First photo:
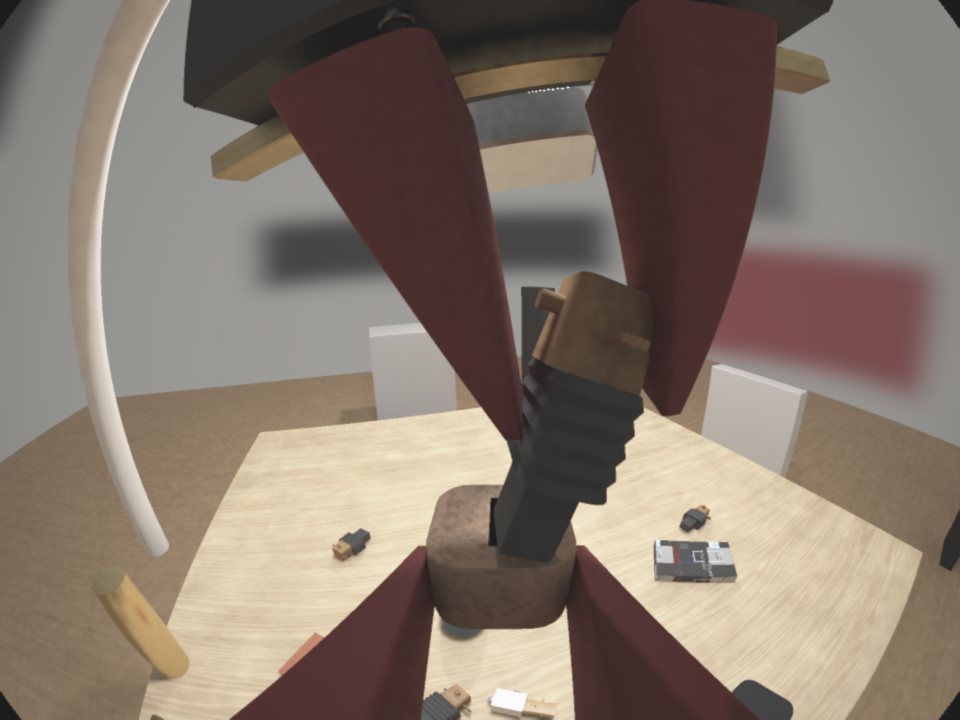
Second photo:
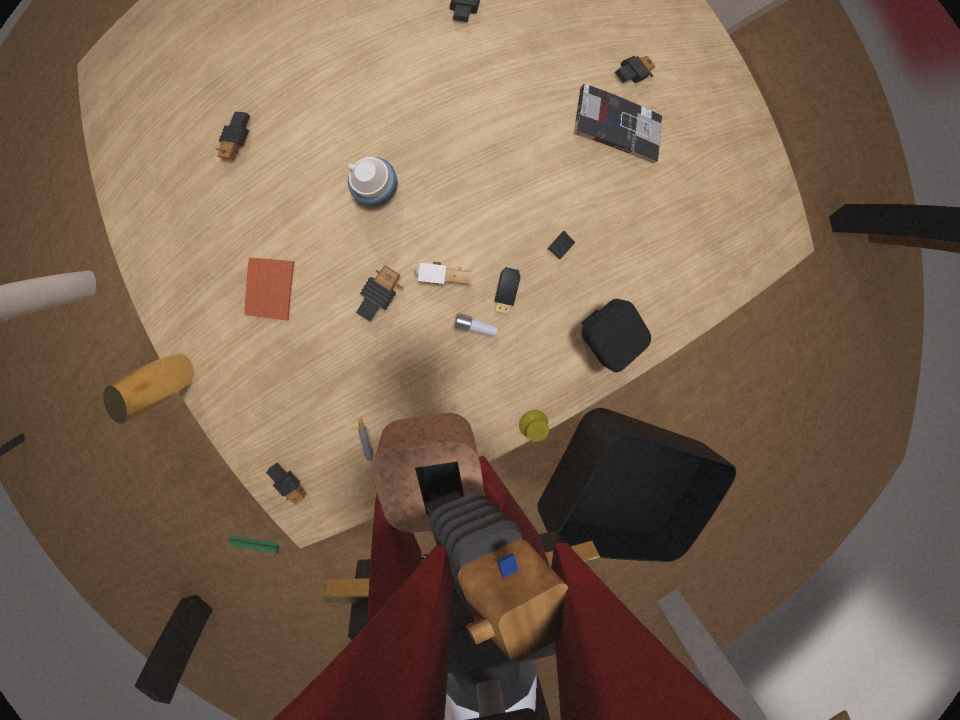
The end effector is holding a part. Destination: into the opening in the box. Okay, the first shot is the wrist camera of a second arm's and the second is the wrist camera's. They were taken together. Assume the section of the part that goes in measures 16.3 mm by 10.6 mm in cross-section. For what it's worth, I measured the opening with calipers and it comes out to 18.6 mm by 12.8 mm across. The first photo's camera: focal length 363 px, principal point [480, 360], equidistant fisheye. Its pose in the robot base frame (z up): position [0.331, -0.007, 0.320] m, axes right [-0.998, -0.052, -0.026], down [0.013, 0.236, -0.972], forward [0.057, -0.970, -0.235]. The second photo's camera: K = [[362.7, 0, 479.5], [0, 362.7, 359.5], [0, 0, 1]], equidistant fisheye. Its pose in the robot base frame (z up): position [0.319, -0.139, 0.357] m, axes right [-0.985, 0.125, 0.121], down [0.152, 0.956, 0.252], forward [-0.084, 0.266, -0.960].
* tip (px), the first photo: [518, 536]
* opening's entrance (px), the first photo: [516, 519]
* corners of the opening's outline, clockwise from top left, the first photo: [490, 497], [540, 496], [548, 545], [488, 546]
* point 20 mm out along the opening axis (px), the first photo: [518, 445]
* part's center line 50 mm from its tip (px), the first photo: [605, 302]
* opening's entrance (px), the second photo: [441, 489]
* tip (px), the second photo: [447, 518]
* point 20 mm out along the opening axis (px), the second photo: [444, 532]
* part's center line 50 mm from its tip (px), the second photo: [532, 617]
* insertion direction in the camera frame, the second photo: [-0.12, -0.25, 0.96]
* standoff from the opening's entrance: 2.7 mm
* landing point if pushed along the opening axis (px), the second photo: [446, 512]
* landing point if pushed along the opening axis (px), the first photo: [518, 546]

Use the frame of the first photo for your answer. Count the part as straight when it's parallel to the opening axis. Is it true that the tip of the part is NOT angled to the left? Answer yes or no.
no

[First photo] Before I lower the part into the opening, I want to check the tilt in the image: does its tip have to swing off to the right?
Yes

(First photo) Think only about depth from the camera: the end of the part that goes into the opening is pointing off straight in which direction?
Toward the camera

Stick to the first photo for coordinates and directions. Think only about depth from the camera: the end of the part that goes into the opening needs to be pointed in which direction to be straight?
Away from the camera

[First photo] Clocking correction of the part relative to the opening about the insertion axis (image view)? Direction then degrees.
CW 3 deg

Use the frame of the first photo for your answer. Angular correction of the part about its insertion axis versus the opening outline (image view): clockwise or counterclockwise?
clockwise

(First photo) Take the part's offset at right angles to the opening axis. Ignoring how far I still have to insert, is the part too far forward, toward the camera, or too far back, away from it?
It's too far forward.

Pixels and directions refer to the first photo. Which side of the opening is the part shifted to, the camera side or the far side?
The camera side, 9.2 mm.

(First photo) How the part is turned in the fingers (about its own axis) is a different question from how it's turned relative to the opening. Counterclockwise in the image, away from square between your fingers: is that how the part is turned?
Yes

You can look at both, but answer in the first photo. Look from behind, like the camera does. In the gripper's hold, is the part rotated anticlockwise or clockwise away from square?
It's rotated anticlockwise by 11 degrees.

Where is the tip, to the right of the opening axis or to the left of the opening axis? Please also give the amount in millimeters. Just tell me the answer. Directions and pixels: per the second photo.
right, 1.2 mm
